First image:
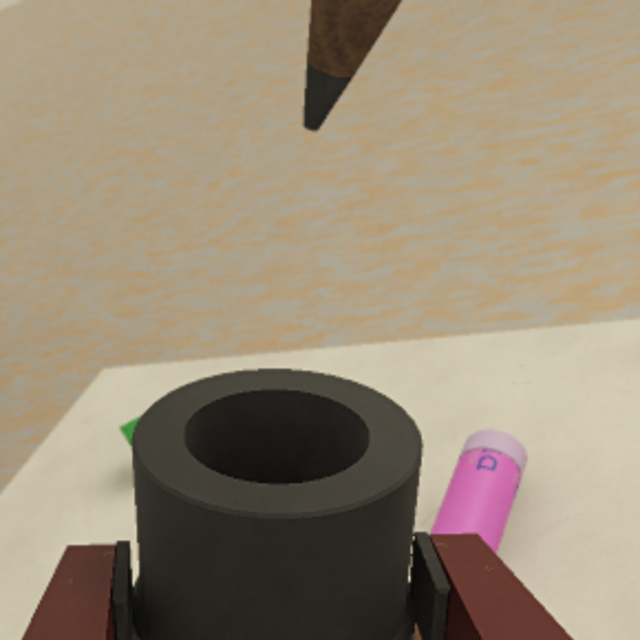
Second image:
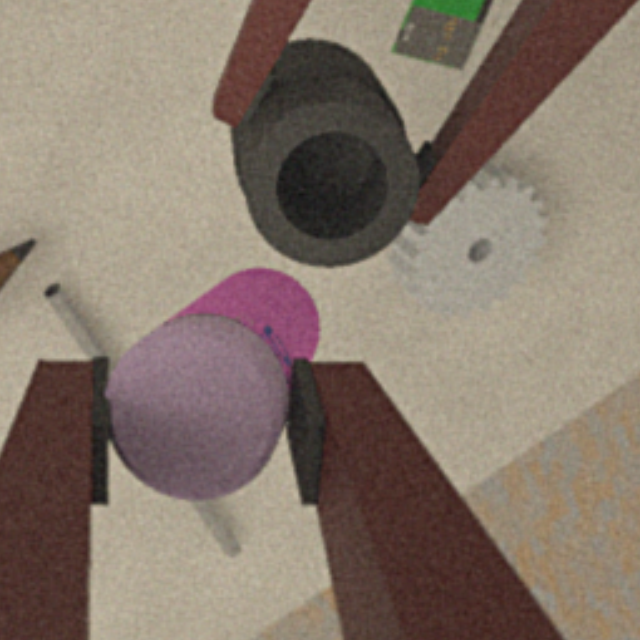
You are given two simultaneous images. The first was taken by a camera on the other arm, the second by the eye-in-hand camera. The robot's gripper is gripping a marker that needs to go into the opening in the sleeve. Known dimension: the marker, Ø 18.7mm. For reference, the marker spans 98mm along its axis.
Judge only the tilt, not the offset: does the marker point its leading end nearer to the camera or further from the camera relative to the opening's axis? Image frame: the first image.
further

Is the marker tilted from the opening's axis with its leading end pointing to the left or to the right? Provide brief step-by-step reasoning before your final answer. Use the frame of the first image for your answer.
Leading end at [310, 127]
10 mm back along its center line: [339, 40]
If it were straight, that would be at [314, 33]
The difference has a component of 25.3 px to the right
At about 9.27 px/mm, that's 25.3 / 9.27 = 2.7 mm
Its rear end leans asin(2.7 / 10) = 16° that way, so its leading end points to the left
Answer: left

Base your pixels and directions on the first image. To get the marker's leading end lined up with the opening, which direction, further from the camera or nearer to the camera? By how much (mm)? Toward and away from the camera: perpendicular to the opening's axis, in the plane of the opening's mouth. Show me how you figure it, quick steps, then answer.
The first image: leading end at [310, 127], opening at [276, 433]
The second image: leading end at [276, 306], opening at [332, 186]
Let g be the gap along the axis, d the offset away from the first image's camera, and s the offset to the right in the first image
s ≈ 2.8 mm
In the first image it looks 34.8 mm out along the axis: 0.86 g + 0.5 d - 0.01 s = 34.8
In the second image it looks -16.0 mm across the axis (right is positive): -0.82 d - 0.57 s = -16.0
Solving: g = 30.3 mm, d = 17.6 mm
Answer: nearer, 17.6 mm

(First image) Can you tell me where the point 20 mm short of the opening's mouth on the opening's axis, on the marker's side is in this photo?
[280, 270]

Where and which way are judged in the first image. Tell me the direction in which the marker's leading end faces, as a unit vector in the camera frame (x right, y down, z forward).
[-0.25, 0.70, 0.67]

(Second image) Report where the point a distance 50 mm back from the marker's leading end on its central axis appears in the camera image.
[244, 347]

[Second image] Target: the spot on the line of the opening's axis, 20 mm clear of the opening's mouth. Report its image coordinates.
[343, 218]

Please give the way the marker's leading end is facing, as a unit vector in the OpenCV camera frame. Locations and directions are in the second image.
[0.19, -0.13, 0.97]

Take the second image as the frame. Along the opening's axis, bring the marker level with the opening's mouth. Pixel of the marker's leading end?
[267, 250]

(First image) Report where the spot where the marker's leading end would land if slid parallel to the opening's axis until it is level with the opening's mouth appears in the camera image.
[301, 365]

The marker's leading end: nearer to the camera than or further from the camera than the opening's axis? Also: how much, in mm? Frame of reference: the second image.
further, 9.3 mm

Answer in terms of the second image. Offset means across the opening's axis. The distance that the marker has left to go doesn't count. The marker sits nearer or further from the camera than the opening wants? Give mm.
Further, 9.3 mm.
